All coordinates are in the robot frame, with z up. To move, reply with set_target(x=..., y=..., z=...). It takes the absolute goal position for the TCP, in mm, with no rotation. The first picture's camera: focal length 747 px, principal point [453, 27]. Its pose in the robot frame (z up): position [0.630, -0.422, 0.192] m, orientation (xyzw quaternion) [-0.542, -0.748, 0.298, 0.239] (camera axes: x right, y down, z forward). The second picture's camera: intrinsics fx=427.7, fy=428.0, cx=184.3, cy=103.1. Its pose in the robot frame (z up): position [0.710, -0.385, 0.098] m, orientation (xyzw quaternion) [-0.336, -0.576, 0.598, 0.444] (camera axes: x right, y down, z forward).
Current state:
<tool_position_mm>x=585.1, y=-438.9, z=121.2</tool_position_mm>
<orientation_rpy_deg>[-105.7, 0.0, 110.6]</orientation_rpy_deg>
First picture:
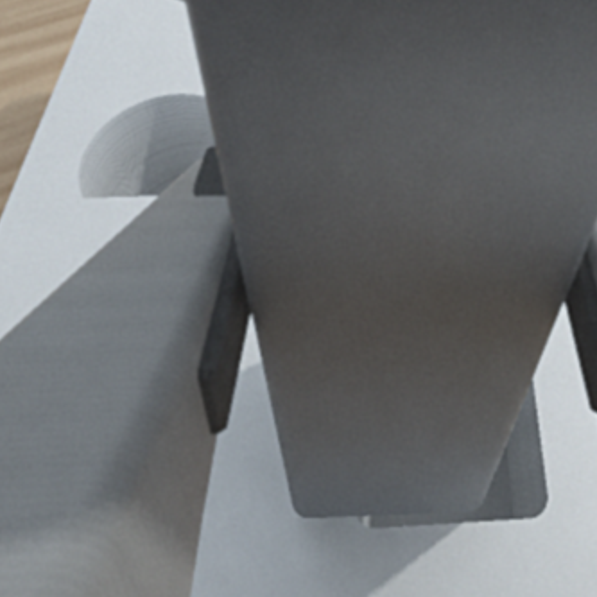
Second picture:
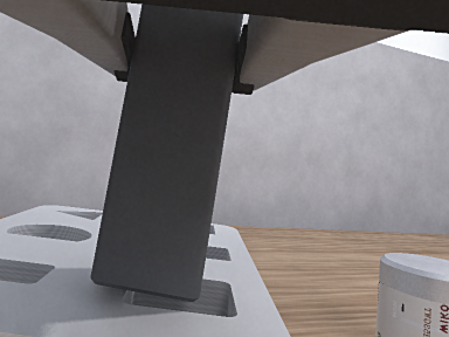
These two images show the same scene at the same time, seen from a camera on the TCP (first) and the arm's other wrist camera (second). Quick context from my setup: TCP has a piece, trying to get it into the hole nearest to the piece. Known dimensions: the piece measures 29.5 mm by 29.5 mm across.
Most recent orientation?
[-105.7, 0.0, 110.6]

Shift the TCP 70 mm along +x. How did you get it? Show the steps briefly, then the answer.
Now at x=585.1, y=-438.9, z=121.2
Move by x=70.0, y=0.0, z=0.0
x: 585.1 + 70.0 = 655.1
y: -438.9 + 0.0 = -438.9
z: 121.2 + 0.0 = 121.2
Final answer: set_target(x=655.1, y=-438.9, z=121.2)
